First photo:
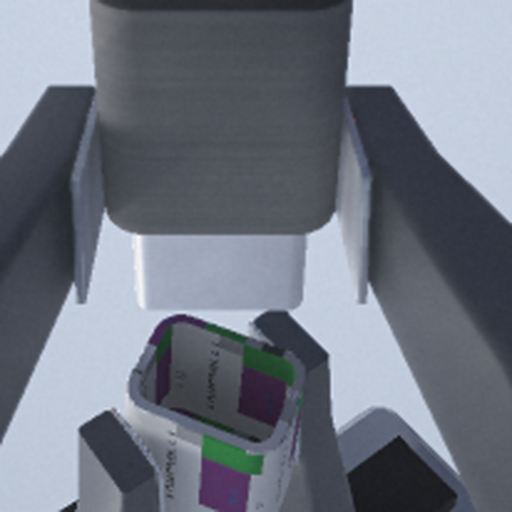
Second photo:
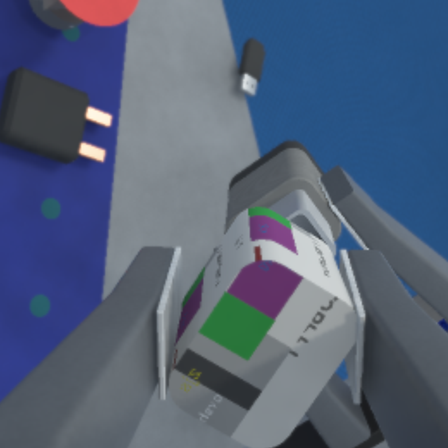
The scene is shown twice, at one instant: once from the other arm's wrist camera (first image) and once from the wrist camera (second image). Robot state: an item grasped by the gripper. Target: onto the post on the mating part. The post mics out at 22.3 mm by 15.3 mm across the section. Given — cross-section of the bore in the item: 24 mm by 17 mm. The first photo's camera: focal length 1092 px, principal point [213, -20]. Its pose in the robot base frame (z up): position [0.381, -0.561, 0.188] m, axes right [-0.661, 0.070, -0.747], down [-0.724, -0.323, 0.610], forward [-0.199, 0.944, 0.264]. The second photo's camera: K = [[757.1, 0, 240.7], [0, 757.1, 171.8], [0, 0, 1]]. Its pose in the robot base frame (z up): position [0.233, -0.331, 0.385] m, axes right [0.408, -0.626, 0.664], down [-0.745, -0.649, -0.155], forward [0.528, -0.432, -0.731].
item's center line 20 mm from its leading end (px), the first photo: [211, 446]
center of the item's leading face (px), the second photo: [256, 285]
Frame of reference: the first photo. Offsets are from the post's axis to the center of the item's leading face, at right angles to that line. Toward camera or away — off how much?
13 mm away from the camera.
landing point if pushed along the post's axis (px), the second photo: [256, 214]
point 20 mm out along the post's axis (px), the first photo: [219, 357]
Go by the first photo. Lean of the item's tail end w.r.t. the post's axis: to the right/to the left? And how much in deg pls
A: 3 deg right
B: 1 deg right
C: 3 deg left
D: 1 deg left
C
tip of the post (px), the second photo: [285, 254]
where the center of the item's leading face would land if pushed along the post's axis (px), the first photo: [217, 200]
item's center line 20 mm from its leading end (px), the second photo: [260, 329]
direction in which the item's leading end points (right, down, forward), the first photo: [0.05, -0.82, -0.57]
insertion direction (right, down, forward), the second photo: [0.02, -0.26, 0.97]
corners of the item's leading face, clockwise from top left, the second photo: [249, 196], [343, 253], [263, 369], [171, 316]
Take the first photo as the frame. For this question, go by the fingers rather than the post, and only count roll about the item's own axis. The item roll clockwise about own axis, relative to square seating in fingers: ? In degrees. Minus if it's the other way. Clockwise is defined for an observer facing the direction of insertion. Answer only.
32
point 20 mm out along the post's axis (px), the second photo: [288, 287]
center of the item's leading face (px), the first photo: [217, 379]
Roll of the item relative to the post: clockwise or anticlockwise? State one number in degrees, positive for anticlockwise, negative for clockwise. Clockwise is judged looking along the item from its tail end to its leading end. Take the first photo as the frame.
22
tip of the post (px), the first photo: [219, 265]
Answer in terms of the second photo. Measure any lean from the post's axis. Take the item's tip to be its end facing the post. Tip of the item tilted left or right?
Left
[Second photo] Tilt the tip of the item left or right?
Right
